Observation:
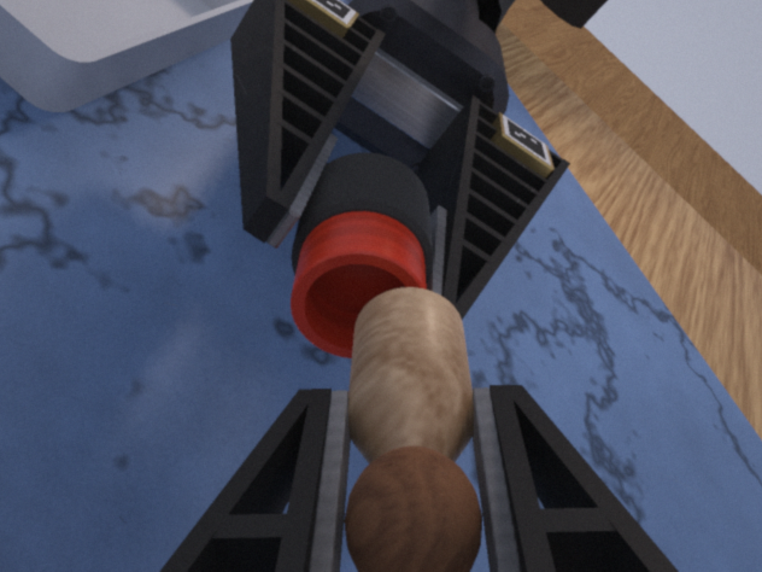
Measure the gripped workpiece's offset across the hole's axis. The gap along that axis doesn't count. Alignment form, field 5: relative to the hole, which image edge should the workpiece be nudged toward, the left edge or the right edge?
Left edge
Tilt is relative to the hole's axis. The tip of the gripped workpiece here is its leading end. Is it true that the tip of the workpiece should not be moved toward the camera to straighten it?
No
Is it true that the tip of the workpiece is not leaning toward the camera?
Yes
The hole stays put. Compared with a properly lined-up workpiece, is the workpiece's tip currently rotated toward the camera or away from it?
The tip is rotated 4° away from the camera.
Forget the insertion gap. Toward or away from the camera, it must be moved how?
Toward the camera
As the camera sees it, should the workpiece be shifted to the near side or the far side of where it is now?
the near side
